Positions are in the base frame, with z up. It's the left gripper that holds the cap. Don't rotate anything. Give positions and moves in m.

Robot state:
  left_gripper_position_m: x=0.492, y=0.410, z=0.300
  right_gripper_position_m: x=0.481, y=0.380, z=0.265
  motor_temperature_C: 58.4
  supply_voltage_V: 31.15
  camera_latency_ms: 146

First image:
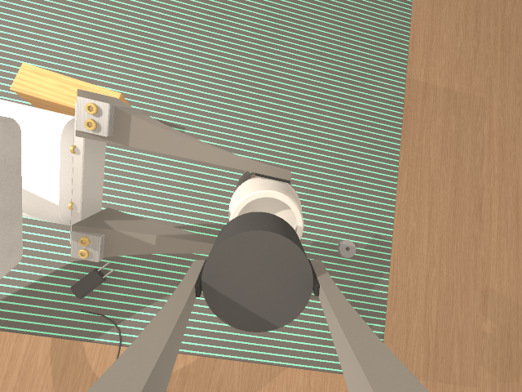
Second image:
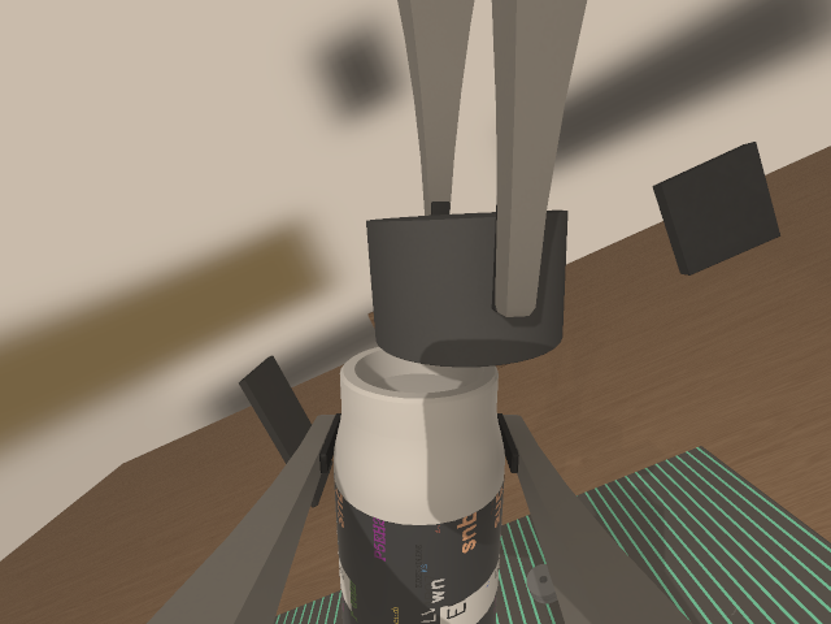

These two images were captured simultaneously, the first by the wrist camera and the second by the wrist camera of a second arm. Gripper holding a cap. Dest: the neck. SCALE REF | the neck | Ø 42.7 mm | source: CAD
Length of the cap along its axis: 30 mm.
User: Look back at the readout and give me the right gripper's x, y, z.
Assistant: x=0.481, y=0.380, z=0.265
